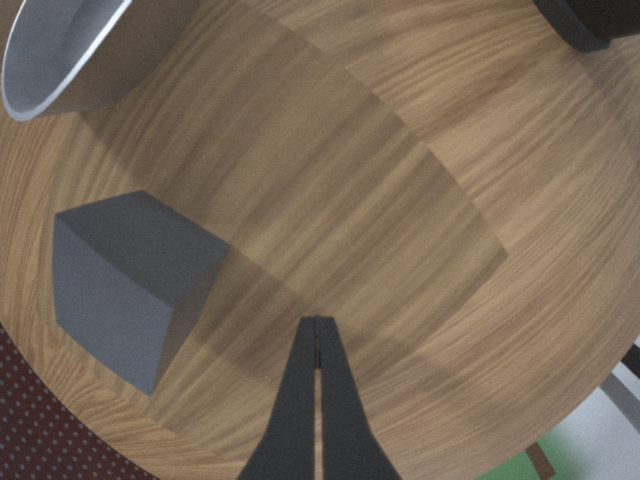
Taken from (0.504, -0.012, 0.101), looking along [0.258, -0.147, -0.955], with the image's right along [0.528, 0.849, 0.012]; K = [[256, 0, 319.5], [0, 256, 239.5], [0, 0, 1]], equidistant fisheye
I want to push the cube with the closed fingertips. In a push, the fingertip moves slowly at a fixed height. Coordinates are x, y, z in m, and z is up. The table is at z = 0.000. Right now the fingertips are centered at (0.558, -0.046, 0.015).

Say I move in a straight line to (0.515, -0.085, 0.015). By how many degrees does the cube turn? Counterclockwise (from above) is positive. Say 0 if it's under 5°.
0

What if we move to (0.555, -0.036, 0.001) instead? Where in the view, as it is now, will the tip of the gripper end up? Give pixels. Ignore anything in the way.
(331, 293)

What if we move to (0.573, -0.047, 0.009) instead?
(333, 341)
